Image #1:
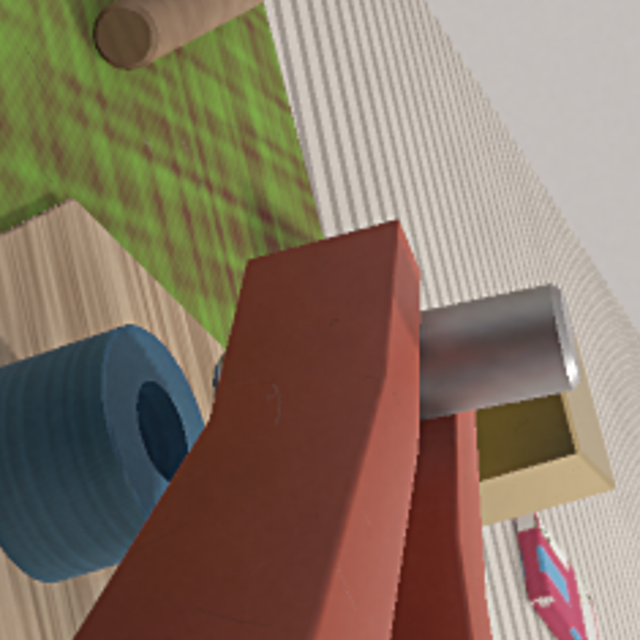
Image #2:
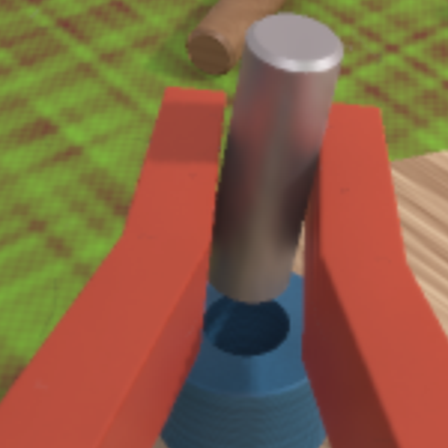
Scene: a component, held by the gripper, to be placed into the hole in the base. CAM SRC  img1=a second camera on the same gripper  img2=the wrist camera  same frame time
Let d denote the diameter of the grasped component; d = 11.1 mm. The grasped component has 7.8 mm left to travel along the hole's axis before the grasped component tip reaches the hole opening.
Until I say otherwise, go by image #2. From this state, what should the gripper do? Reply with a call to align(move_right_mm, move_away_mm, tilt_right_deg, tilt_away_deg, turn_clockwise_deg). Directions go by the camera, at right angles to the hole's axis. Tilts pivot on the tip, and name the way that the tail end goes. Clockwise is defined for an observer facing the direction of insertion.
align(0.2, -0.7, -7, 0, 0)
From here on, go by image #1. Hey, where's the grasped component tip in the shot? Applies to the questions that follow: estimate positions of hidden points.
(228, 405)
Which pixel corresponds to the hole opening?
(163, 431)
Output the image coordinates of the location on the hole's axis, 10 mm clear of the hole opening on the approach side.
(247, 405)
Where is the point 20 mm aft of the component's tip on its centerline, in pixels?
(410, 367)
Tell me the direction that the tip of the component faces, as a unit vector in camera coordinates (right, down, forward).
[-0.96, 0.21, 0.18]
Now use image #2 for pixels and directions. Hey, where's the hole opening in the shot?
(246, 323)
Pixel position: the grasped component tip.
(246, 275)
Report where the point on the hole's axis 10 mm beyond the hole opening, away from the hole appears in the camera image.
(248, 267)
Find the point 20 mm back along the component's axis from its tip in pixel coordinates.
(271, 154)
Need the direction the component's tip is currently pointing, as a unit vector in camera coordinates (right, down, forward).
[-0.16, 0.80, 0.57]
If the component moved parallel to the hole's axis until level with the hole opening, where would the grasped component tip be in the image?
(244, 319)
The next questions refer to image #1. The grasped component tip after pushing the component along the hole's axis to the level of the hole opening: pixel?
(162, 425)
